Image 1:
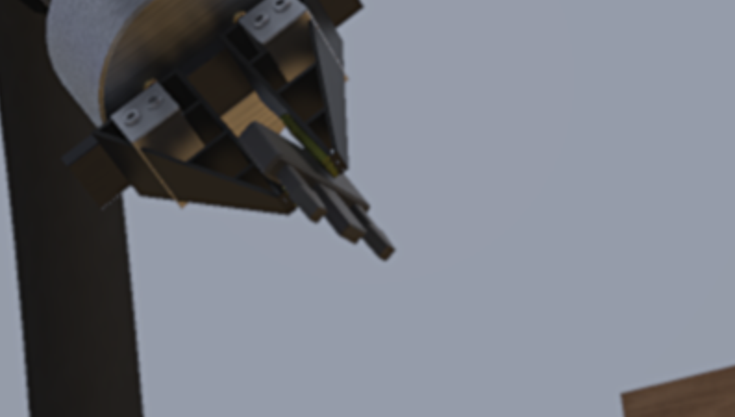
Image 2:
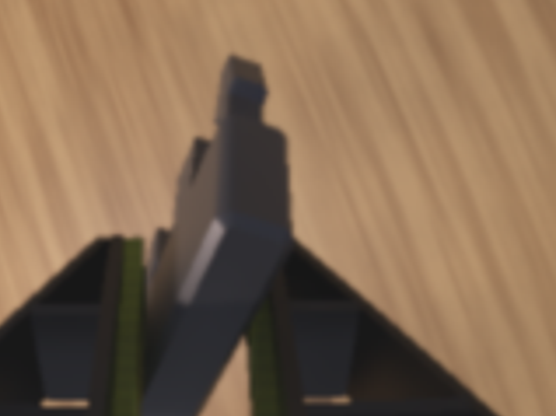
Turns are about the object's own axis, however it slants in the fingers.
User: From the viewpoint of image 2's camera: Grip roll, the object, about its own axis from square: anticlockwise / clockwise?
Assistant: Clockwise
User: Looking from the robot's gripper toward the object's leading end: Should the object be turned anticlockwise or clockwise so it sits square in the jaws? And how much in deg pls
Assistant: 20° anticlockwise
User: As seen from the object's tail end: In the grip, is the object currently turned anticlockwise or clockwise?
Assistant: Clockwise
